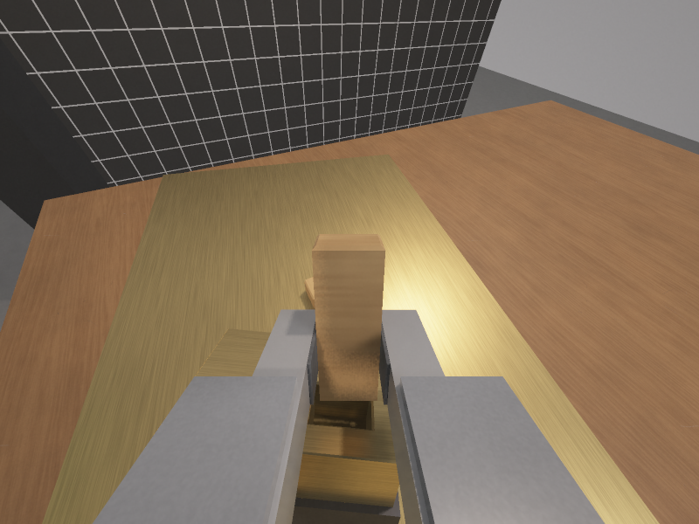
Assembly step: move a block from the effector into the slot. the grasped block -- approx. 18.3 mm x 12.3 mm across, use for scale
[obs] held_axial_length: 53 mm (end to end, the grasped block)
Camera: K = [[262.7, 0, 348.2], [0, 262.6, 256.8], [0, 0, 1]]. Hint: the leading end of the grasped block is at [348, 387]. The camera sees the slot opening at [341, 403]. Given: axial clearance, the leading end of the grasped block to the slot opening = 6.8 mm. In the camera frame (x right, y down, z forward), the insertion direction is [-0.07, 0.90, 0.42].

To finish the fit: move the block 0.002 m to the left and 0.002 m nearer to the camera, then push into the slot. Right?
No. Swing the block's rear end 4.4 degrees to the right and 3.2 degrees nearer to the camera, pivoting on its leading end. Turn it 2.8 degrees clockwise, as seen from its rear end. Then make that move, and push it straight in.
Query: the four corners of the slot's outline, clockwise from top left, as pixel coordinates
[315, 382], [370, 388], [372, 428], [307, 421]
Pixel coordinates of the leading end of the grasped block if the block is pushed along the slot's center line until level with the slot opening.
[347, 400]
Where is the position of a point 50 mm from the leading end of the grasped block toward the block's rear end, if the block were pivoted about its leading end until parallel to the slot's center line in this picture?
[362, 254]
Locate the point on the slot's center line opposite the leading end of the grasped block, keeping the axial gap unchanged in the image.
[342, 390]
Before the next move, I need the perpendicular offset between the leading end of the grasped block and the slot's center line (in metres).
0.002 m
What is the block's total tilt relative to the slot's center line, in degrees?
5.4 degrees
